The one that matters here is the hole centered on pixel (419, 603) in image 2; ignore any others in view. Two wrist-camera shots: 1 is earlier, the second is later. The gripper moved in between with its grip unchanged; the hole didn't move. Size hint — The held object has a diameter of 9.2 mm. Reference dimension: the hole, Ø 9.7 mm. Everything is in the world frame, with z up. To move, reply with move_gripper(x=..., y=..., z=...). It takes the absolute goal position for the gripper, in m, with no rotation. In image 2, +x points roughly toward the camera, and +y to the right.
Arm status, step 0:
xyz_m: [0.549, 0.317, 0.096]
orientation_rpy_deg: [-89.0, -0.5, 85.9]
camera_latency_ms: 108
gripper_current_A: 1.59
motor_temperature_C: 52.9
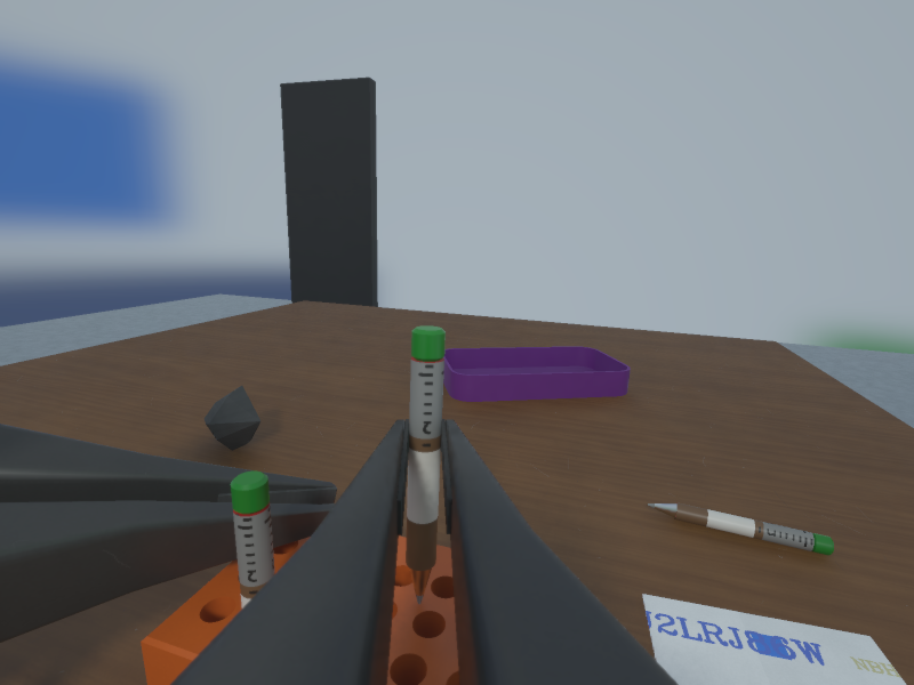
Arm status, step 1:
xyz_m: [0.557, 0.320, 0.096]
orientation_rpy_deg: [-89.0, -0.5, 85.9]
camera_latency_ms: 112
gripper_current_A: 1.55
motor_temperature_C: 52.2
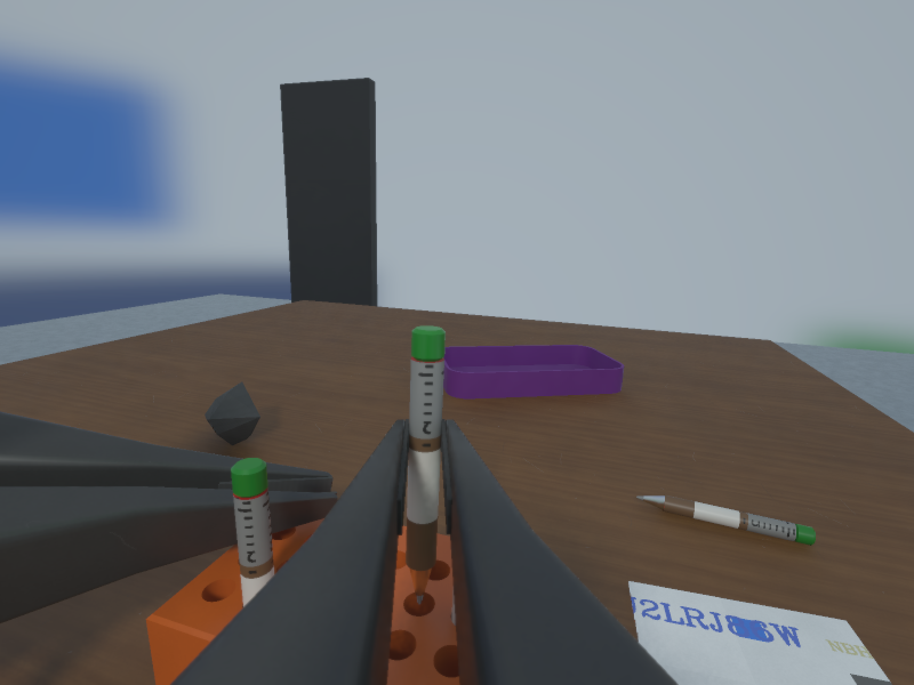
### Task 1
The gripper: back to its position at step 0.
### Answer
move_gripper(x=0.549, y=0.317, z=0.096)
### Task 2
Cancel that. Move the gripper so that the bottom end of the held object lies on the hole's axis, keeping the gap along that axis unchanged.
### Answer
move_gripper(x=0.557, y=0.320, z=0.096)
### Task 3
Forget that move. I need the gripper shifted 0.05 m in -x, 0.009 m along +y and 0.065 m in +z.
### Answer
move_gripper(x=0.507, y=0.329, z=0.161)
